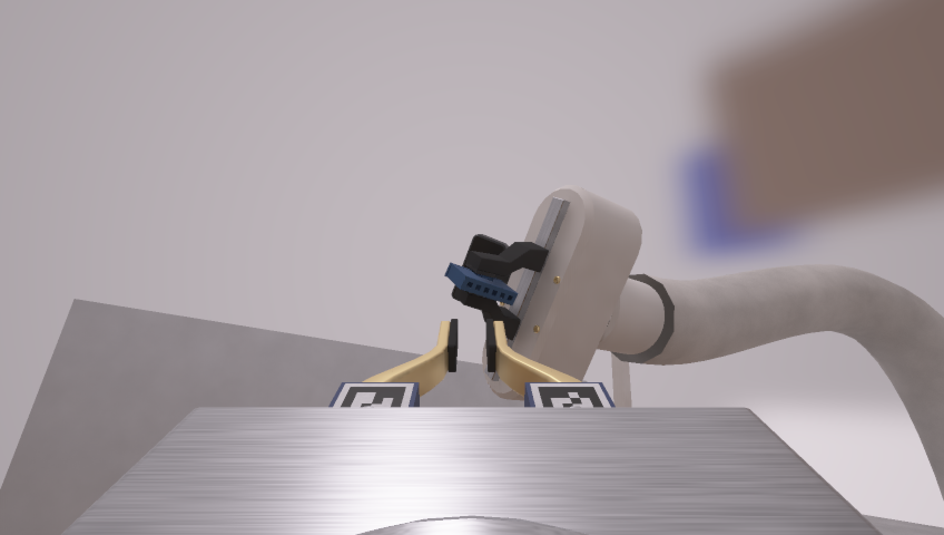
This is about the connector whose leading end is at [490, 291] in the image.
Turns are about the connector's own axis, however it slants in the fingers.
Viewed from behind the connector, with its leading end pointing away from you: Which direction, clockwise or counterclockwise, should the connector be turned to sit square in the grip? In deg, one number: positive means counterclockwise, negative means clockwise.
-4

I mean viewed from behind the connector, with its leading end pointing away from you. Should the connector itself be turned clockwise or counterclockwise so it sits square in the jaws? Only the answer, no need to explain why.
Clockwise

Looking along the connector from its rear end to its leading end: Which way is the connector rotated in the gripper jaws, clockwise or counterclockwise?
Counterclockwise

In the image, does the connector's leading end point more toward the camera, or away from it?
Toward
